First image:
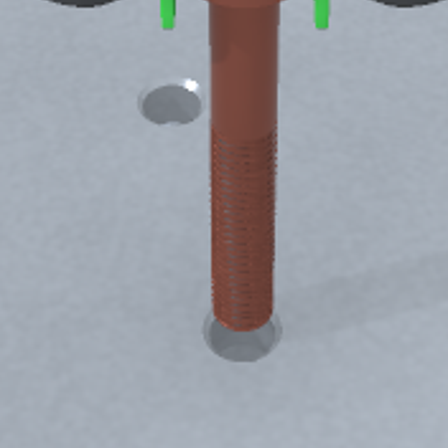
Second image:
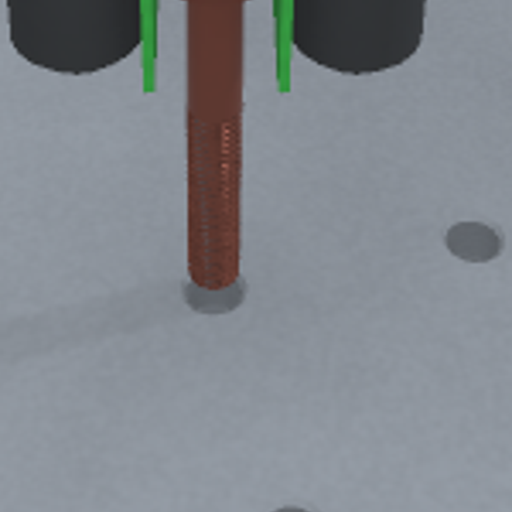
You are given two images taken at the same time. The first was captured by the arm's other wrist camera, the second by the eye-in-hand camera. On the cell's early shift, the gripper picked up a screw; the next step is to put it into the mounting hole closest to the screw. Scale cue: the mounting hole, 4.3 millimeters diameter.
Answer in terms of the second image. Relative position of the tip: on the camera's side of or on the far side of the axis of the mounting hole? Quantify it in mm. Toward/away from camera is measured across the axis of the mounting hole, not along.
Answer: 0.0 mm
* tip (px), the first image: (242, 308)
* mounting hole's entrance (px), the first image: (242, 329)
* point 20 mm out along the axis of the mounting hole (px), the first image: (244, 108)
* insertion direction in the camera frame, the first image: [0.00, 0.80, 0.60]
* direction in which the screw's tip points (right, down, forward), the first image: [0.00, 0.80, 0.60]
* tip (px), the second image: (213, 270)
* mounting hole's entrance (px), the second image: (213, 288)
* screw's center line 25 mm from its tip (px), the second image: (215, 17)
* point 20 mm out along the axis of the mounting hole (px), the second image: (214, 96)
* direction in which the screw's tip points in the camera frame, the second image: [0.00, 0.80, 0.60]
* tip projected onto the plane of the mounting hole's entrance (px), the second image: (213, 288)
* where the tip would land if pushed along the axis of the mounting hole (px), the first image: (242, 329)

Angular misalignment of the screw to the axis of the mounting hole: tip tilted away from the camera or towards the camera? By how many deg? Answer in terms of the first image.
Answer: 0°
